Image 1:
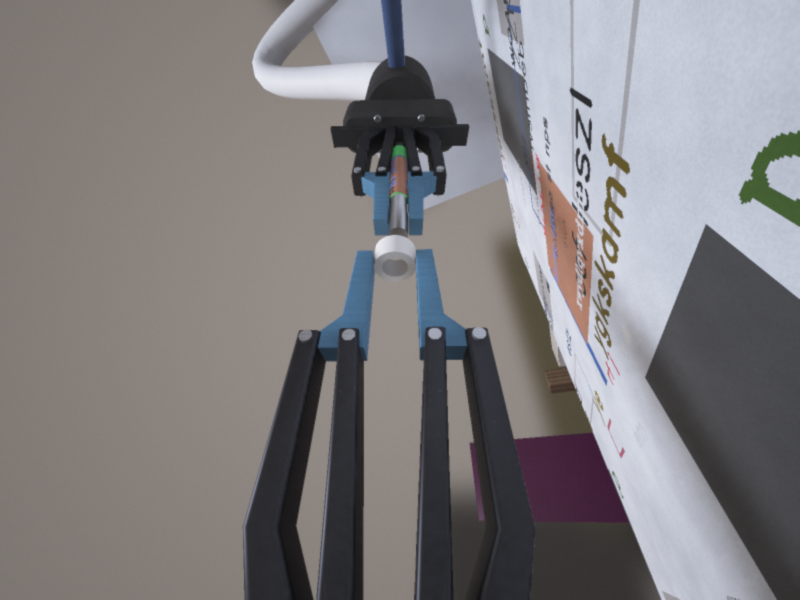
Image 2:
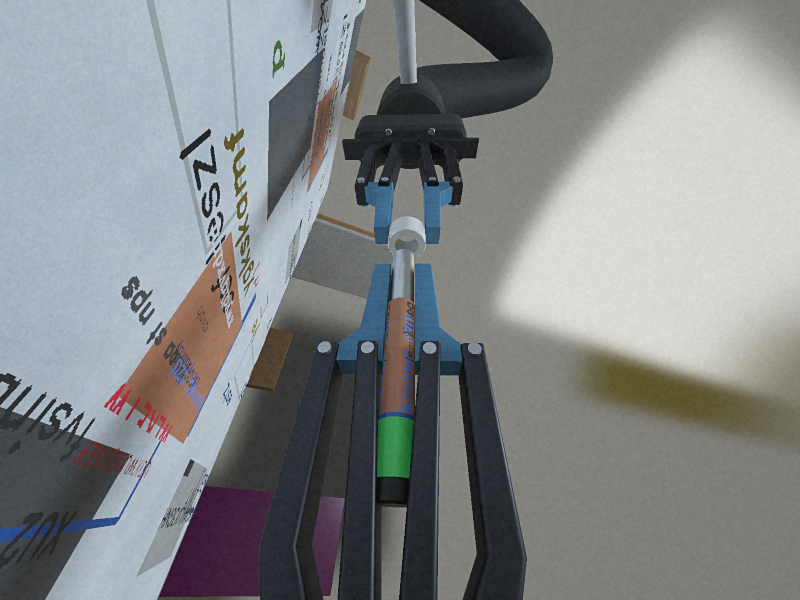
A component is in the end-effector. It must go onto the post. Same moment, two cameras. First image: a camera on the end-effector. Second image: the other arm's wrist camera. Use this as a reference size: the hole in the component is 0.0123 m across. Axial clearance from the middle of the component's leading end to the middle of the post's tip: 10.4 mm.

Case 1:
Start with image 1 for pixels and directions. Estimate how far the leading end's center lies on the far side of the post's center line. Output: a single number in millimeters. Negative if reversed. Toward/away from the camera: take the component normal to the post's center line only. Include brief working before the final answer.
Image 1: leading end at (395, 250), post at (398, 235)
Image 2: leading end at (406, 245), post at (403, 257)
Let g be the gap along the axis, d the offset away from image 1's camera, and s the offset to the right in image 1
s ≈ -1.2 mm
In image 1 it looks 7.2 mm out along the axis: 0.62 g + 0.78 d + 0.01 s = 7.2
In image 2 it looks 6.2 mm out along the axis: 0.64 g - 0.76 d - 0.08 s = 6.2
Solving: g = 10.6 mm, d = 0.9 mm
Answer: 0.9
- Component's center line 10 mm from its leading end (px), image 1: (395, 265)
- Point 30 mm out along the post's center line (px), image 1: (397, 279)
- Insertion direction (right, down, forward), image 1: [0.01, -0.79, 0.62]
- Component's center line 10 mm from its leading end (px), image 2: (407, 233)
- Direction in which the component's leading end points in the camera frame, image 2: [-0.04, 0.75, -0.66]
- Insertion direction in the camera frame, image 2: [-0.04, 0.75, -0.66]
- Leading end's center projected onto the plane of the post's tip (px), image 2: (406, 258)
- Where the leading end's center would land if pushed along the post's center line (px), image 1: (395, 237)
